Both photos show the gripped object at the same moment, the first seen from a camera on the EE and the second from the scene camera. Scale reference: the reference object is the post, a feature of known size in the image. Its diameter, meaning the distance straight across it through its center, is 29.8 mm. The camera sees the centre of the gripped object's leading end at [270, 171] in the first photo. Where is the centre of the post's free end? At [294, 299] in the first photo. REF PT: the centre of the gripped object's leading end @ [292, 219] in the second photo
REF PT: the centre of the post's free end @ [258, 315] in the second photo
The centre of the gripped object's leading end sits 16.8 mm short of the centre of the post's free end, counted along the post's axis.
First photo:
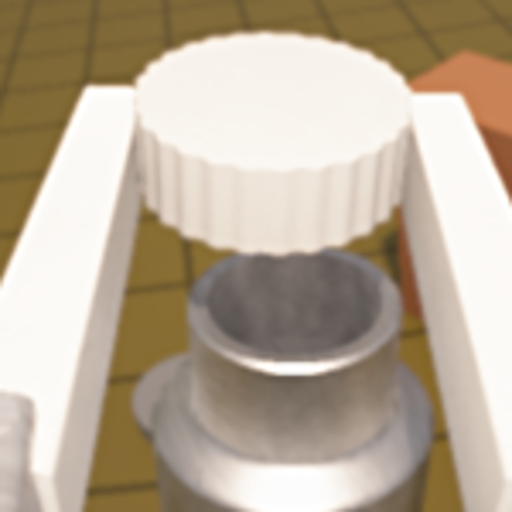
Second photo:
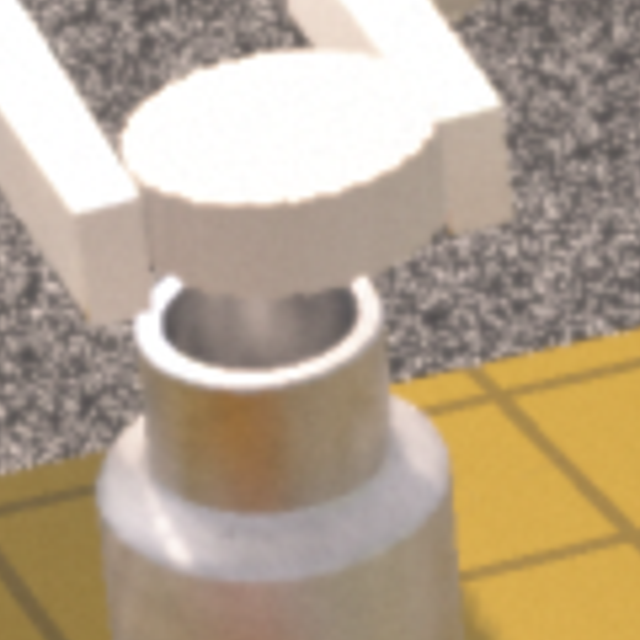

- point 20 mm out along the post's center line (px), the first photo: [296, 176]
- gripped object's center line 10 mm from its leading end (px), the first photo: [272, 108]
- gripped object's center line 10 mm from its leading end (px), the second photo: [281, 143]
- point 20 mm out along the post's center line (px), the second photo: [245, 171]
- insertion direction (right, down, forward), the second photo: [0.08, 0.90, 0.43]
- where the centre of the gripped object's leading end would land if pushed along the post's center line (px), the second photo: [302, 340]
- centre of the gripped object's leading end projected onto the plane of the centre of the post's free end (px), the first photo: [271, 270]
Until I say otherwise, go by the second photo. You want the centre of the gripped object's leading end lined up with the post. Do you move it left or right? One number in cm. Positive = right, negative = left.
-0.49
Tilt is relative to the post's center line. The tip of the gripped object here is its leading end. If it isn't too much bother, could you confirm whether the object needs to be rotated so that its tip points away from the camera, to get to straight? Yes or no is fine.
Yes
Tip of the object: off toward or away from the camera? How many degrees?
Toward, 3.6°
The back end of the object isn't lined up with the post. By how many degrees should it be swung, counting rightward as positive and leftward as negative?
+2.7°
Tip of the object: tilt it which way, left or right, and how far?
2.7° to the left
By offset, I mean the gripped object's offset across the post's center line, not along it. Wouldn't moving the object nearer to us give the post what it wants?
No
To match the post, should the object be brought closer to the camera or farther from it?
Farther
